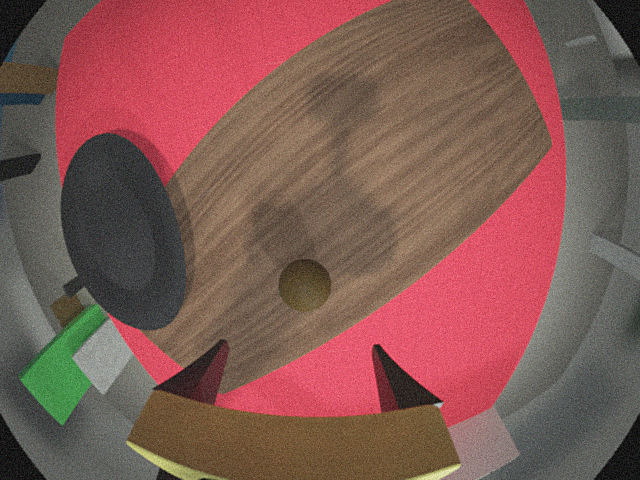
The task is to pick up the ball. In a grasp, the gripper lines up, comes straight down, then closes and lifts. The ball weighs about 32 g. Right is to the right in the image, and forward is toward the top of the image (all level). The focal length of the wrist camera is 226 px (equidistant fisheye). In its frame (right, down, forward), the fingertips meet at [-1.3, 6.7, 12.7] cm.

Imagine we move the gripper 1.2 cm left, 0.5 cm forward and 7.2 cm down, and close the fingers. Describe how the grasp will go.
It's held firmly, and lifts cleanly.

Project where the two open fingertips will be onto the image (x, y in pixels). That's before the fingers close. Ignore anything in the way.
[240, 282] and [342, 285]

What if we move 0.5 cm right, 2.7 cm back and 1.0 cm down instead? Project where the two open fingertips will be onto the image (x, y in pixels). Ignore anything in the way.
[247, 360] and [370, 362]

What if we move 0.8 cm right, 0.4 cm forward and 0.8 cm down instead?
[241, 333] and [382, 335]

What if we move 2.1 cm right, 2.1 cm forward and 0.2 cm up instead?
[252, 323] and [411, 322]

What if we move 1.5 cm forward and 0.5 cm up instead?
[220, 332] and [377, 336]

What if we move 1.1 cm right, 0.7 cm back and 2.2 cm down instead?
[252, 332] and [379, 333]

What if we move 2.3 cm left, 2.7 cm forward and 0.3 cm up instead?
[183, 310] and [337, 320]

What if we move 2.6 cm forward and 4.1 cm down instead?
[238, 279] and [364, 281]

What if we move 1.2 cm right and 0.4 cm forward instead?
[244, 342] and [391, 343]
